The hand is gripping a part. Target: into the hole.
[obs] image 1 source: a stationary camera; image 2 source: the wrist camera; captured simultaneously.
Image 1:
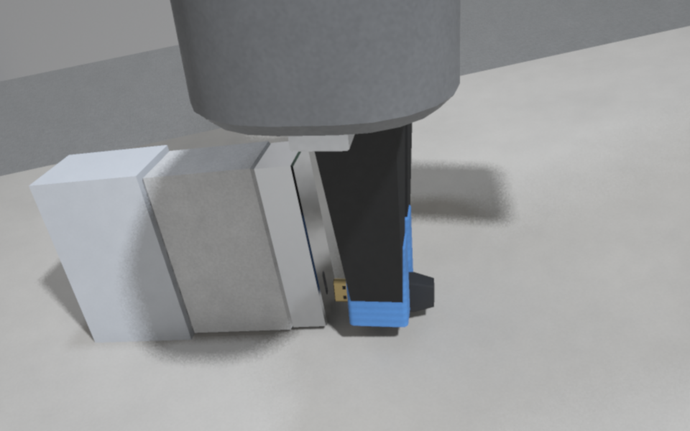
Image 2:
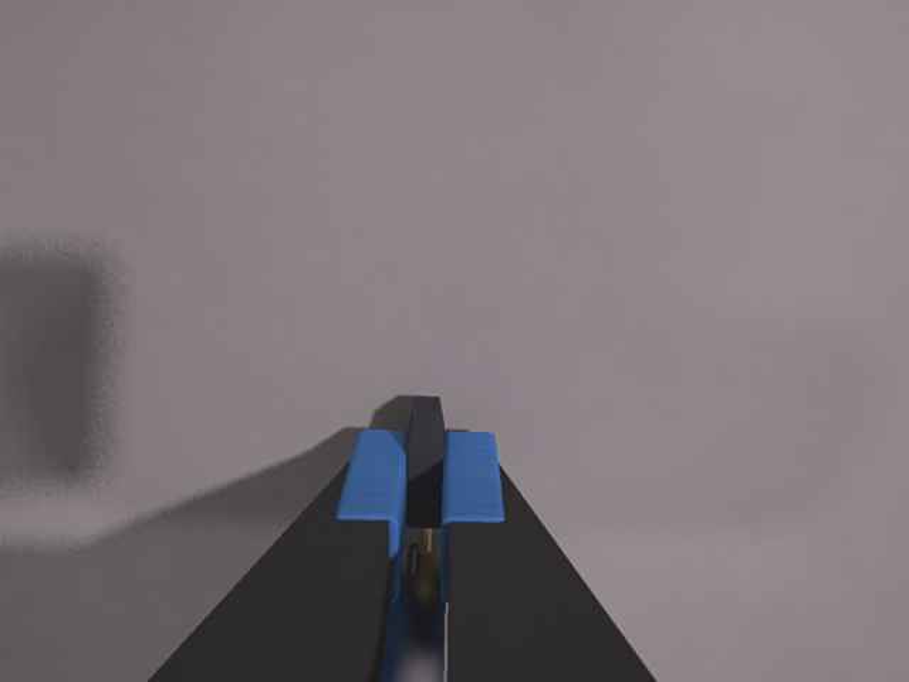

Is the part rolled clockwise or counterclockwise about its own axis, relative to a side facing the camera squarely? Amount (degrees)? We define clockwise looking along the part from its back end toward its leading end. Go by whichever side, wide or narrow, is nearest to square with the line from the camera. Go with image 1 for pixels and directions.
35.4° counterclockwise
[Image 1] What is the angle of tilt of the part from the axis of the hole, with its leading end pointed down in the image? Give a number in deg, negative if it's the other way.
-4.0
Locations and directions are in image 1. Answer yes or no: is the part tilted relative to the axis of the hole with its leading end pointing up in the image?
yes
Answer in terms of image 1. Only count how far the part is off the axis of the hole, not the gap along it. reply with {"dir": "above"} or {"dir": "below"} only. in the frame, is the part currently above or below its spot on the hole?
{"dir": "below"}
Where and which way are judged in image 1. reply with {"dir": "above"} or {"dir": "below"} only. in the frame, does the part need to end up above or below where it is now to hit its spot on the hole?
{"dir": "above"}
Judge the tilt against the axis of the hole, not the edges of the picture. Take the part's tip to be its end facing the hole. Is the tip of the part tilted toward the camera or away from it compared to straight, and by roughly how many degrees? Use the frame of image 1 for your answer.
Toward the camera, 3.1°
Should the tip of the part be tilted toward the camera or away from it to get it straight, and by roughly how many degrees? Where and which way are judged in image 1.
Away from the camera, 3.1°
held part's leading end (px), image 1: (334,290)
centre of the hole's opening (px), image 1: (325,282)
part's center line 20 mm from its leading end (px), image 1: (398,291)
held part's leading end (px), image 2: (424,540)
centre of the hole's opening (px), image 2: (414,558)
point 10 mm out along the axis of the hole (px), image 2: (414,520)
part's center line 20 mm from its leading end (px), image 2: (425,455)
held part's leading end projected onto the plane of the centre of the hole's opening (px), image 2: (424,552)
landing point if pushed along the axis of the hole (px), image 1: (324,290)
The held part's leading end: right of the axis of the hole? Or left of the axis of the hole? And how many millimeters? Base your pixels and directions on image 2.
2.1 mm right
